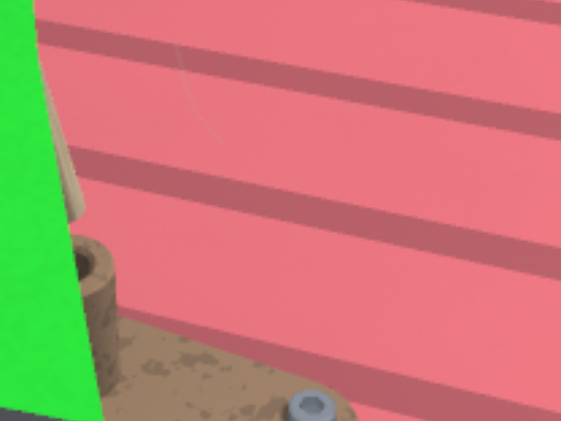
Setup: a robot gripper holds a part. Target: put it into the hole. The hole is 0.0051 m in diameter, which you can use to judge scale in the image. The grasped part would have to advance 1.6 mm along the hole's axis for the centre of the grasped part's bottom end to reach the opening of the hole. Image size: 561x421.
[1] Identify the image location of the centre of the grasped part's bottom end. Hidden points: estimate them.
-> x=65, y=210
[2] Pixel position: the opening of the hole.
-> x=67, y=263
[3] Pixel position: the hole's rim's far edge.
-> x=66, y=247
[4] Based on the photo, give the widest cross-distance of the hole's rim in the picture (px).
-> 46 px
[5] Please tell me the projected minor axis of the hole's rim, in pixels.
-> 31 px
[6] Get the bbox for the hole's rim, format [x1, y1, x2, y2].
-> [45, 247, 90, 278]
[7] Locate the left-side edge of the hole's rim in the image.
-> x=44, y=264
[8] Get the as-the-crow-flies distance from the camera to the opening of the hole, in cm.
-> 20.3 cm
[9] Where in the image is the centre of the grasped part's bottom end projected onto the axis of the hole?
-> x=67, y=251
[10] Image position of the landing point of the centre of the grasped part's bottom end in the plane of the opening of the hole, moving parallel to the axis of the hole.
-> x=66, y=221
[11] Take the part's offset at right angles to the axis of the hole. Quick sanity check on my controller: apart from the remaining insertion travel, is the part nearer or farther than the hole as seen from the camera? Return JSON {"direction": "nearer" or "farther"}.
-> {"direction": "farther"}
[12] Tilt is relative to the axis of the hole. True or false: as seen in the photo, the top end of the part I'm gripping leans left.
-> True
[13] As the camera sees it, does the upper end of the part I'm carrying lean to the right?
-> No
